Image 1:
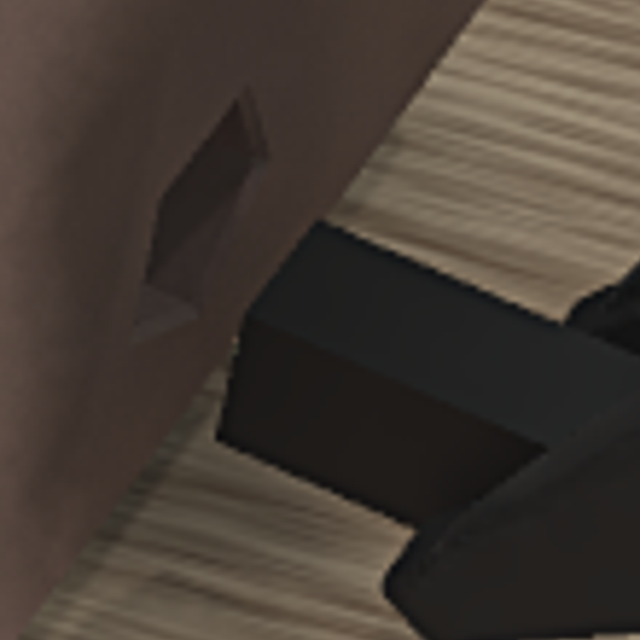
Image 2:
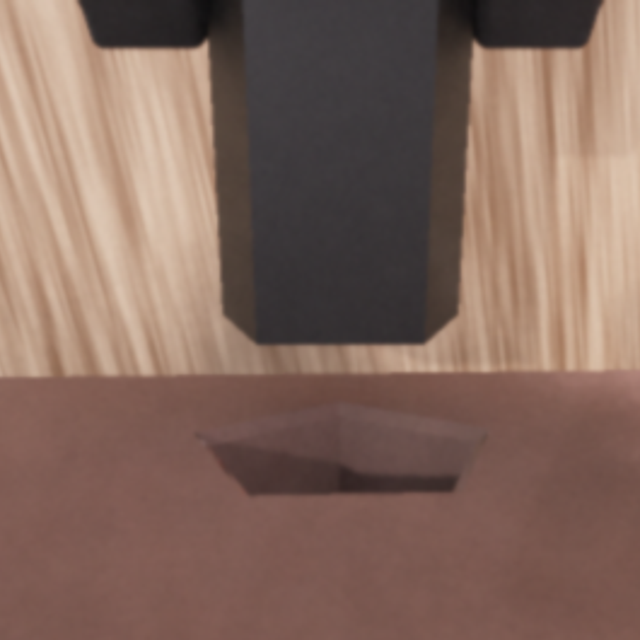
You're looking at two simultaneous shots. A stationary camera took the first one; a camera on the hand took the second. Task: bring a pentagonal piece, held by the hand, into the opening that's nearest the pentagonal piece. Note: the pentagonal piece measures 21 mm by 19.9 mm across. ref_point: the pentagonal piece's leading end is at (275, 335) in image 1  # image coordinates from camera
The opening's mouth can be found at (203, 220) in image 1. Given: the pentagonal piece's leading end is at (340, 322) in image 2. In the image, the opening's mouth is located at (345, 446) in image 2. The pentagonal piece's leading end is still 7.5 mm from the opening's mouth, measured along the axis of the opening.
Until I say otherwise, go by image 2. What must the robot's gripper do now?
Twist the pentagonal piece 3 deg anticlockwise, as seen from its back end. Move the pentagonal piece 11 mm toward the viewer. Then guide it straight in.
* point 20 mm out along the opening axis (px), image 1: (408, 309)
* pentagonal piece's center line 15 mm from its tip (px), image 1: (428, 402)
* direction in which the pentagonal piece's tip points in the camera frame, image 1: [-0.90, -0.35, 0.26]
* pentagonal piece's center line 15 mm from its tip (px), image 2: (340, 127)
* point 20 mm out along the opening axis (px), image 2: (346, 170)
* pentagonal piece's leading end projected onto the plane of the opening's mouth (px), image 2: (340, 408)
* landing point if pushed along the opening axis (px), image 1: (200, 302)
